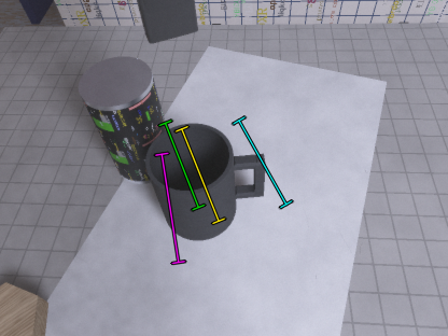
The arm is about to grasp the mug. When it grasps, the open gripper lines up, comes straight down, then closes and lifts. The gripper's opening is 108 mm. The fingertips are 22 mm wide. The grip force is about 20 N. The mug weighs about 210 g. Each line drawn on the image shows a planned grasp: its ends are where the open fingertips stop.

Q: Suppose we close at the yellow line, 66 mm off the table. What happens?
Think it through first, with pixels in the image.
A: Open fingertips: (181, 129) and (218, 221)
Way in: clear.
The fingers overlap it by 23 mm from their tips.
Width at the pads: 74 mm
Once gripped, the pads press on it head-on.
Weight: about 210 g
Center of mass: (202, 187), 2 mm horizontally from the middle of where it's gripped
The pads can hold that.
Answer: It's held firmly, and lifts cleanly.
